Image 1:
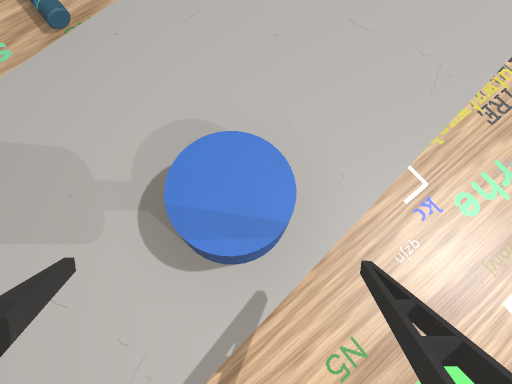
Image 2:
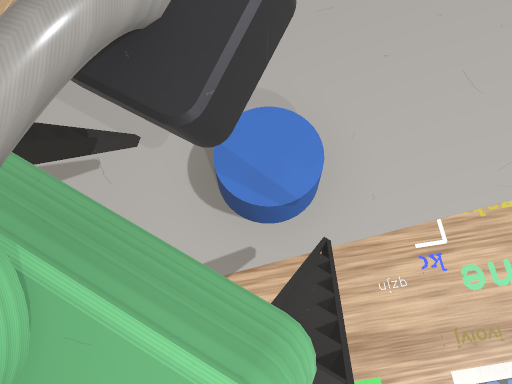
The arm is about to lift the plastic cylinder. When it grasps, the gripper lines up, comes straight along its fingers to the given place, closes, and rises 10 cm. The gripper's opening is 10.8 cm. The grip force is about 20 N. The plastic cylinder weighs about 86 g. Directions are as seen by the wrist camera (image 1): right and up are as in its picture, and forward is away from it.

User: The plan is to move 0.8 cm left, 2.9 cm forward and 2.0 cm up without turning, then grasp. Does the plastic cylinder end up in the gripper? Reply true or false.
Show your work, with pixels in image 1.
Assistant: Open fingertips: (88, 206) and (324, 209)
Their height above the table: 3.6 cm
Way in: clear.
Between the pads: nothing. They close 0.5 cm short of it.
Answer: false
